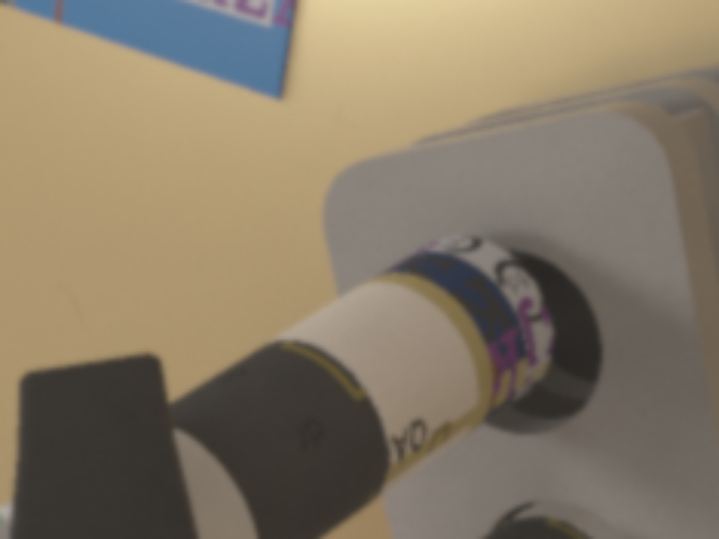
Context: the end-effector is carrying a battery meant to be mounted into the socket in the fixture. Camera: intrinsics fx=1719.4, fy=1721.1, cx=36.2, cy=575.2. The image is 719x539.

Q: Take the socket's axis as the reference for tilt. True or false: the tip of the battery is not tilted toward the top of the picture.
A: False
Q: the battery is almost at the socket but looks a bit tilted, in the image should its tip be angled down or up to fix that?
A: its tip should be angled down.
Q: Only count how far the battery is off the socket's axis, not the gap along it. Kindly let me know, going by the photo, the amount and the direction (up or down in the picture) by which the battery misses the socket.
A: Up, 4.7 mm
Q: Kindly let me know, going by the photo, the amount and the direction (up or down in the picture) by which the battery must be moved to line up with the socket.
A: Down, 4.7 mm
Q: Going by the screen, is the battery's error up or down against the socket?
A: The error is up on the screen.
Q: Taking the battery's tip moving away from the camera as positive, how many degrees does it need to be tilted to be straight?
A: 9.6°
